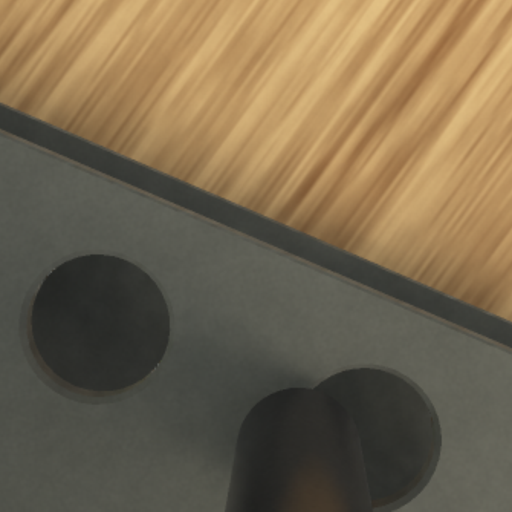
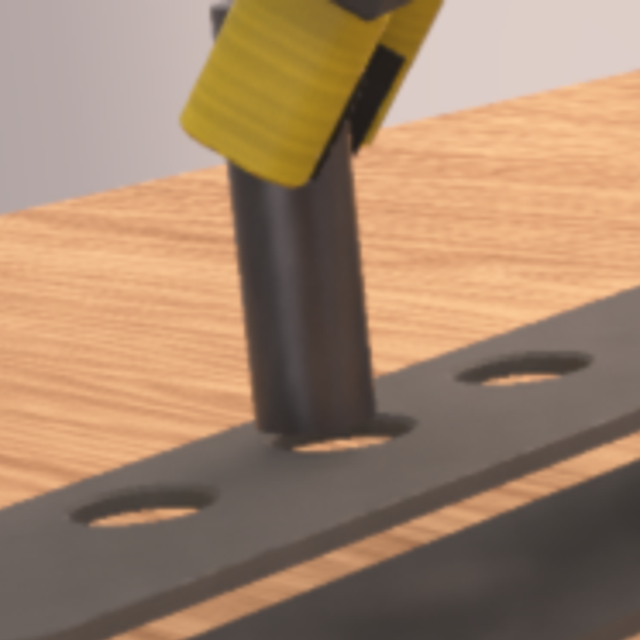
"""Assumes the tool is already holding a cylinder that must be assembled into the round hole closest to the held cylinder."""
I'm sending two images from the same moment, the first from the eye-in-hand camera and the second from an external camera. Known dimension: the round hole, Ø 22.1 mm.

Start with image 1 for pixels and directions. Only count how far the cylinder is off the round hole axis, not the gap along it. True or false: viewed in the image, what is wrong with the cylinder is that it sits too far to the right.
False

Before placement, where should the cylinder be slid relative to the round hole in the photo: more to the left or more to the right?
It should be slid more to the right.

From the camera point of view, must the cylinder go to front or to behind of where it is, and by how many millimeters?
To behind, 1 mm

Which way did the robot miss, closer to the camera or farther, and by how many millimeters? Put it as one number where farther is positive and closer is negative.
-1 mm
